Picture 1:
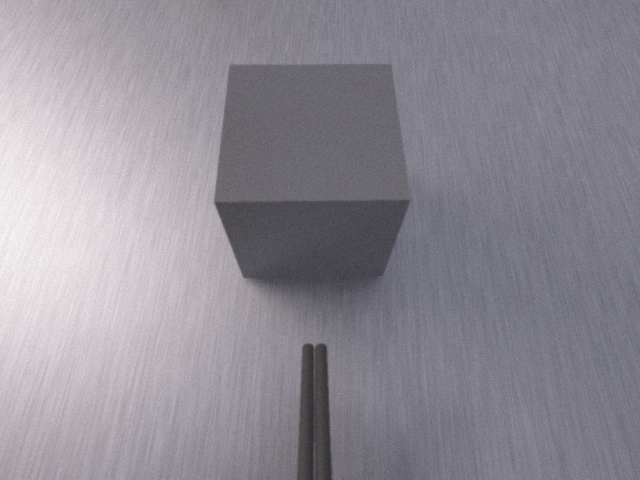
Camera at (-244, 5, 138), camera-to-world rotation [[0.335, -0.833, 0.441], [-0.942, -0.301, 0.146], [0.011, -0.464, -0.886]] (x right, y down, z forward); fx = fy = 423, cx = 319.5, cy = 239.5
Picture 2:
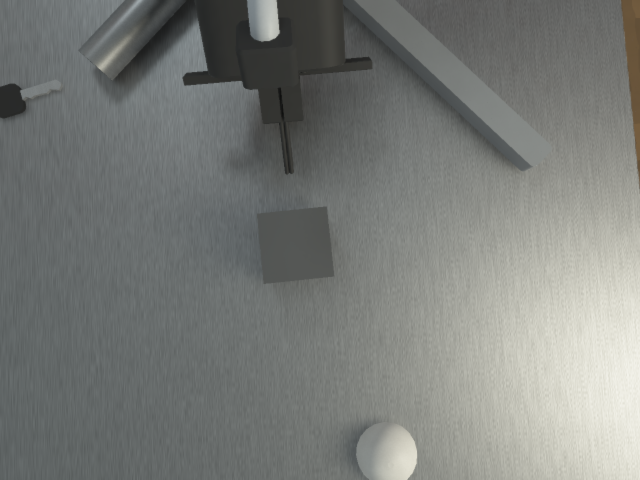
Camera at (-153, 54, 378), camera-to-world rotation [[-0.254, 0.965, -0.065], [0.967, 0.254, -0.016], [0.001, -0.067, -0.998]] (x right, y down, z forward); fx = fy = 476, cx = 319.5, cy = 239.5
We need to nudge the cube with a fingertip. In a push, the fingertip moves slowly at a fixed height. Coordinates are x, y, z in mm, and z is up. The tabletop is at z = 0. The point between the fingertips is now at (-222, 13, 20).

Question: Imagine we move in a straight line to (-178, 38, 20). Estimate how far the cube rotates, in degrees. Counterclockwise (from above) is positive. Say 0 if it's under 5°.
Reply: -14

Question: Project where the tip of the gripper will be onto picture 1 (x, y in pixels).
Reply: (288, 207)

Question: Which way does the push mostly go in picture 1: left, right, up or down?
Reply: up

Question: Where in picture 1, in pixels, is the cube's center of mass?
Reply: (312, 178)
